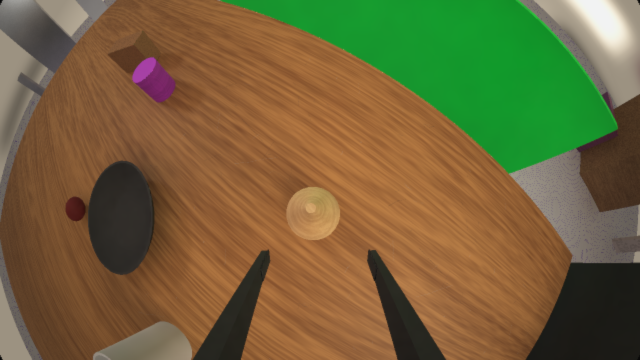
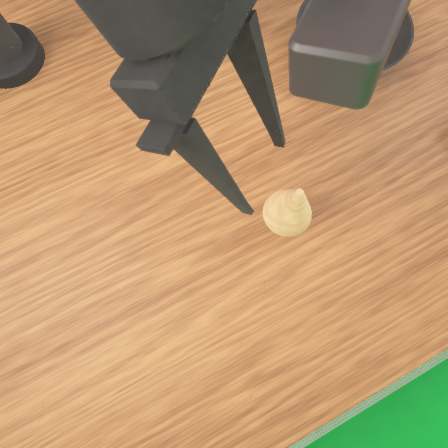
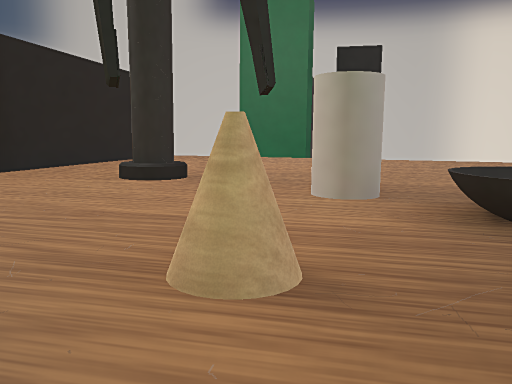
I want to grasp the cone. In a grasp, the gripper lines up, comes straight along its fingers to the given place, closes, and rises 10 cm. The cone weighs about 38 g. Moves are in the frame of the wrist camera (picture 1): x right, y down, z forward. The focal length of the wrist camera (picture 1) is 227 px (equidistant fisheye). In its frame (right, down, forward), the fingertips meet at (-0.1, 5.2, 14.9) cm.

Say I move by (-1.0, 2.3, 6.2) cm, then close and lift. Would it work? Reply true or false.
false

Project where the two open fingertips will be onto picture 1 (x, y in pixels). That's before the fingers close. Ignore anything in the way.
(274, 256) and (343, 257)

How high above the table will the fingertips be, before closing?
1.3 cm

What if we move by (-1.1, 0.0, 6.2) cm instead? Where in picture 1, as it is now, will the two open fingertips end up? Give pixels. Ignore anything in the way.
(272, 234) and (343, 234)

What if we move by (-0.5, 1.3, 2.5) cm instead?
(270, 259) and (354, 259)

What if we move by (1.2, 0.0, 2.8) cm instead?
(292, 245) and (375, 243)

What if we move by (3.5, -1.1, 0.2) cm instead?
(319, 240) and (413, 236)

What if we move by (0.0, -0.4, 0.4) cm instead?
(270, 248) and (366, 248)

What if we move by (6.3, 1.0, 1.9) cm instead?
(355, 259) and (433, 253)

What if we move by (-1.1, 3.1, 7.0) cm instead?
(274, 261) and (341, 262)

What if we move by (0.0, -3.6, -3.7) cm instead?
(251, 212) and (384, 212)
